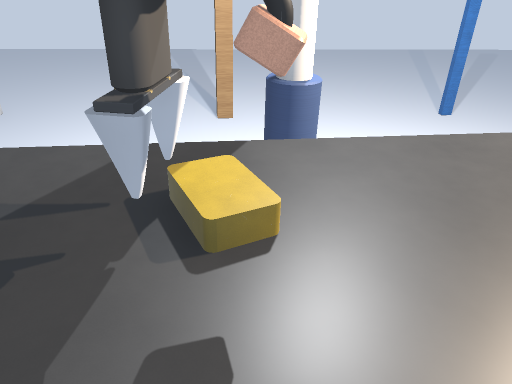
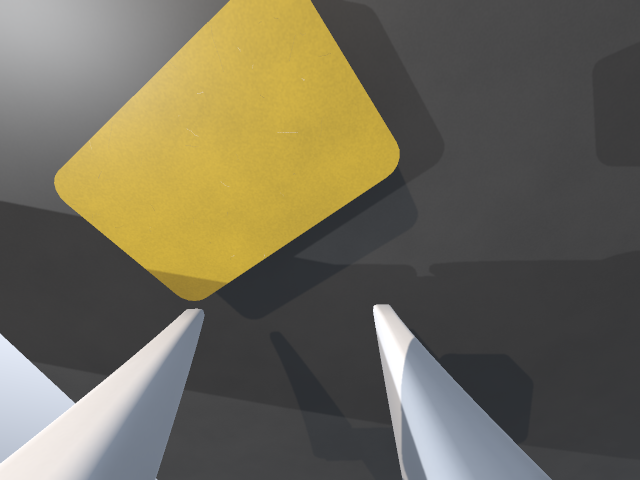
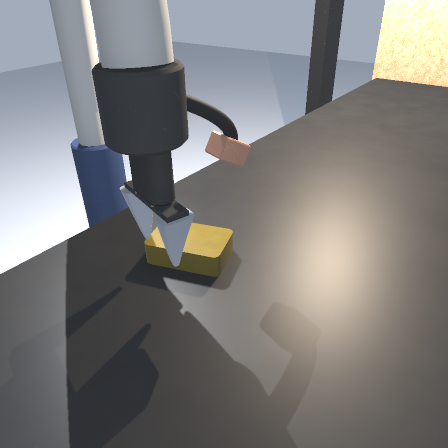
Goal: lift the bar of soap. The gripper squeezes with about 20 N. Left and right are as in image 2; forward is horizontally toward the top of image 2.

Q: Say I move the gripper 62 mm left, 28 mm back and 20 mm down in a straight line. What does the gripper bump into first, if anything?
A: Nothing
